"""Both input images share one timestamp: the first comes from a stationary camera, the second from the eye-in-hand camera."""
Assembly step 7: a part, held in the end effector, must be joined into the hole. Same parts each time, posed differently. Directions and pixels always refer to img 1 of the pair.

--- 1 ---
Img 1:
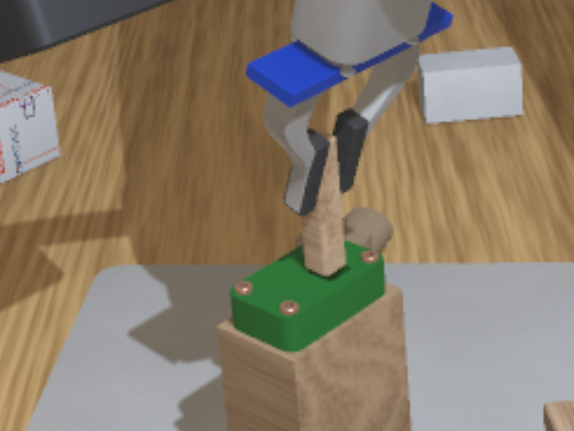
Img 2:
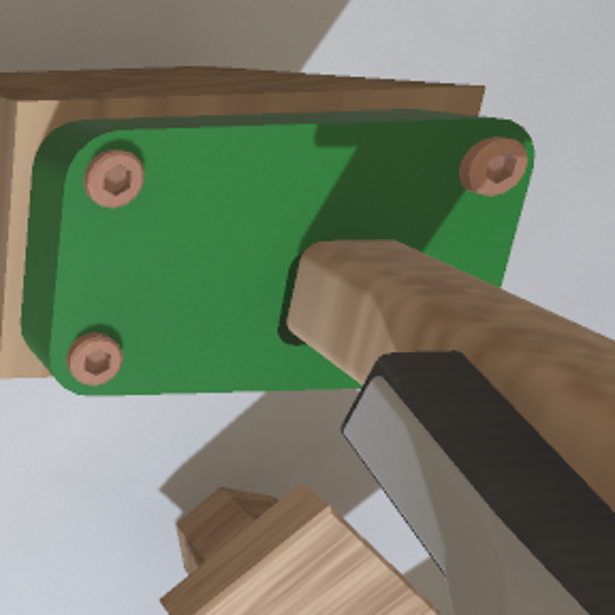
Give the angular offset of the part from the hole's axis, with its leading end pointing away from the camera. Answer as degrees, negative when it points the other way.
+5

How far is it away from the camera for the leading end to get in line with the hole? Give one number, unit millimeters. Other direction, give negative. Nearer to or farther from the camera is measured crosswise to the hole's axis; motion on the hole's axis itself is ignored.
-1.2

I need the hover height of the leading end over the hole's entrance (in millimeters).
1.3 mm

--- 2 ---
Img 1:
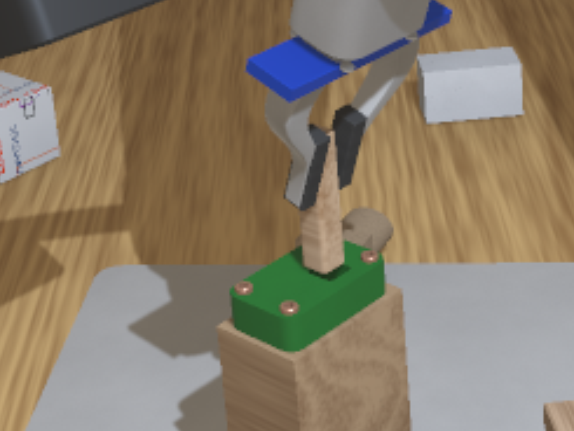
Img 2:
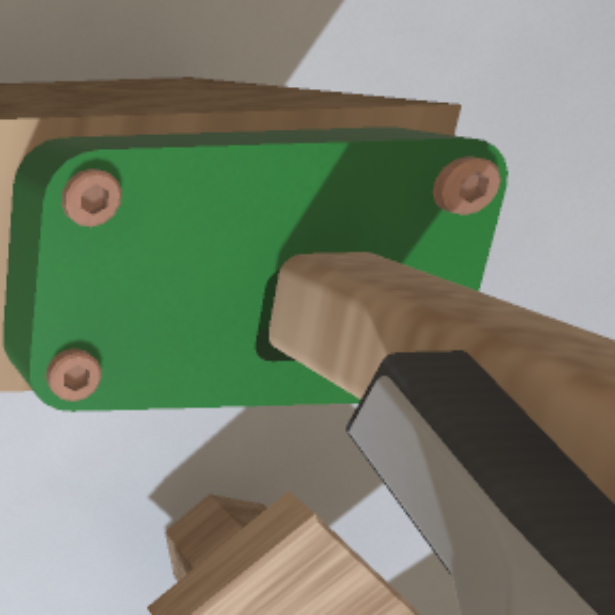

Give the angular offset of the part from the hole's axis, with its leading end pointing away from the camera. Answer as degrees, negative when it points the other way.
0

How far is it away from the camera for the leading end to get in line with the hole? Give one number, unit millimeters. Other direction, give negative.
-1.6

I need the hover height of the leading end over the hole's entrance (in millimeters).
1.6 mm

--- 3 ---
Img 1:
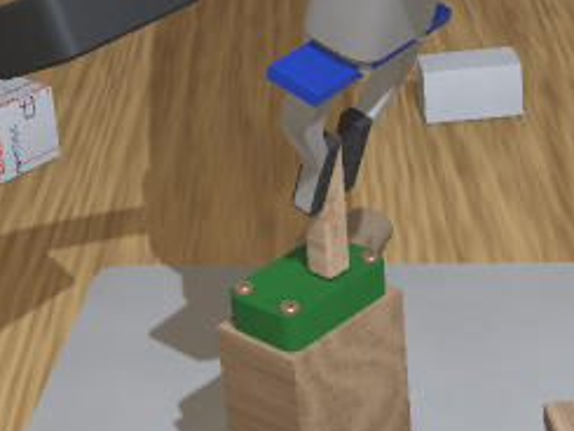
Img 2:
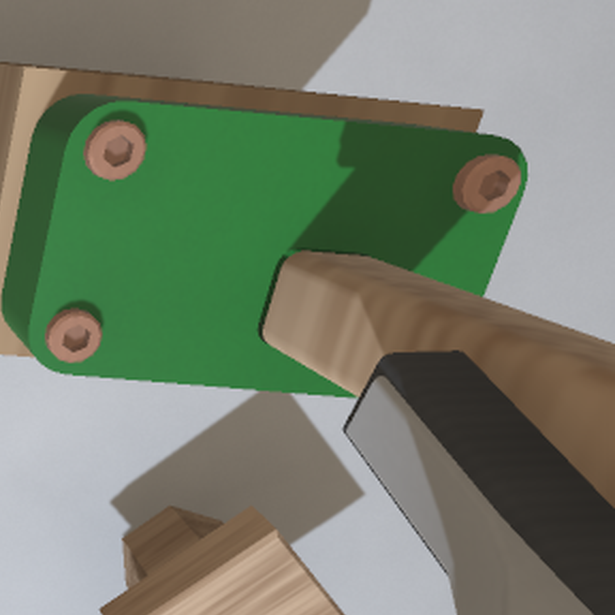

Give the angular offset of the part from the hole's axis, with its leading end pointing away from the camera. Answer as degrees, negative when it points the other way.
-1

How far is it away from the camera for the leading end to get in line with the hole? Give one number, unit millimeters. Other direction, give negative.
+0.1

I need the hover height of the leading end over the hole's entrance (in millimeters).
0.2 mm

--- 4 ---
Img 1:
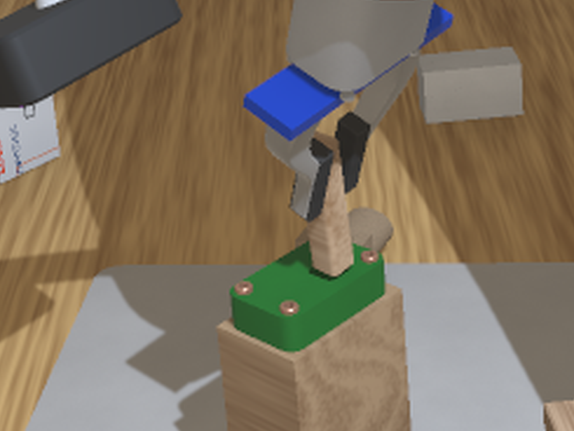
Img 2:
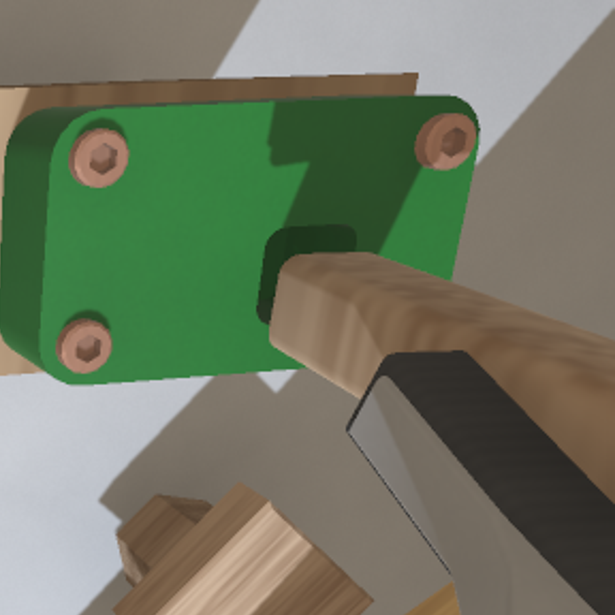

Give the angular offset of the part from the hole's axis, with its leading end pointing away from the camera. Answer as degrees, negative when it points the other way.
+8

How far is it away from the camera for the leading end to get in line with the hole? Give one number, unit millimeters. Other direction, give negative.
+1.8

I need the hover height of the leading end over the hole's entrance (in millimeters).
3.0 mm

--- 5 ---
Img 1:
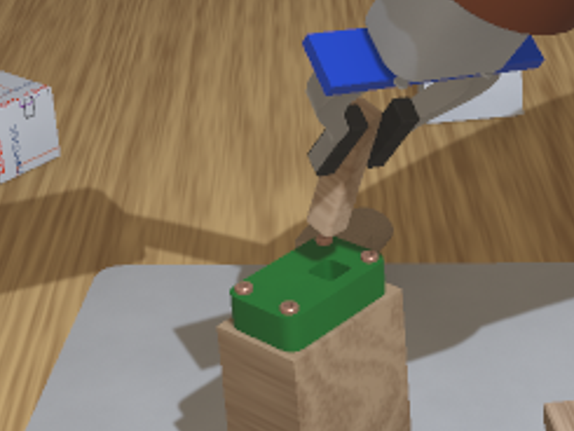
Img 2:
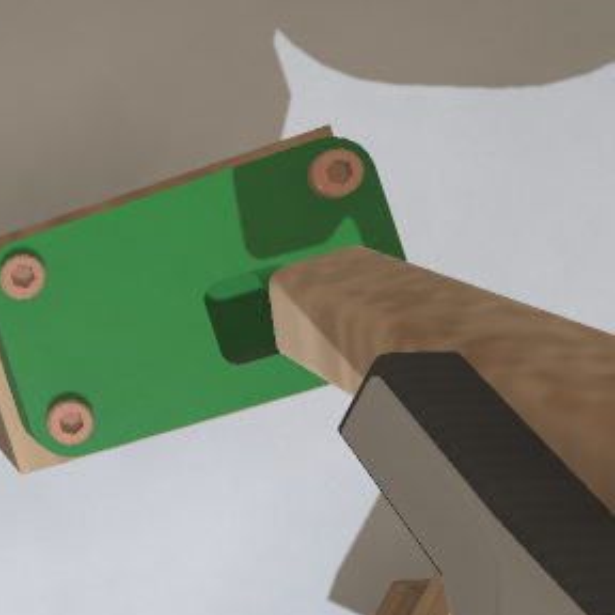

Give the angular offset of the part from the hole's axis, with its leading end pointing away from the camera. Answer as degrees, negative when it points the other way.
+13

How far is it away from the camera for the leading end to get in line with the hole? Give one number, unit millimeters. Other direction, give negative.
-1.5

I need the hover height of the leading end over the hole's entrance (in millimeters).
18.0 mm

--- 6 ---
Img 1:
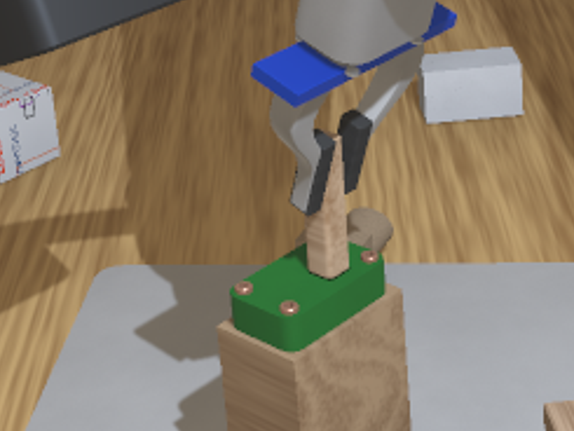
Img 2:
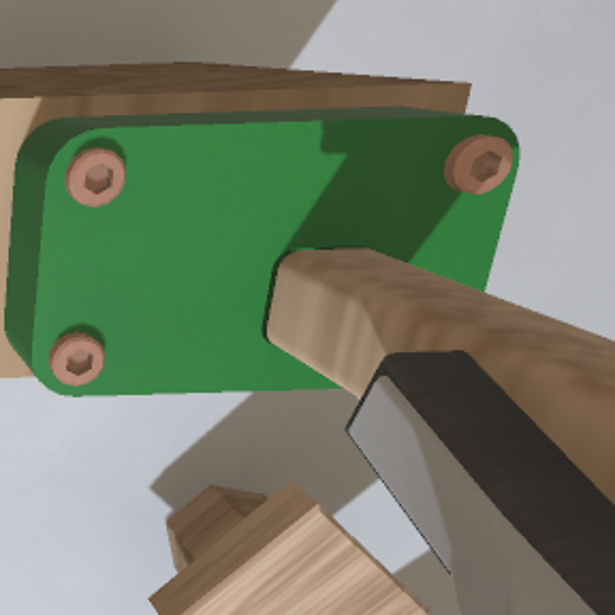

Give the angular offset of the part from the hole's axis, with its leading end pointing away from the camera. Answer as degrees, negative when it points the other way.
0

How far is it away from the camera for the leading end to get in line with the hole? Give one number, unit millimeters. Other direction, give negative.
-0.1

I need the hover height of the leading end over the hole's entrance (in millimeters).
0.2 mm
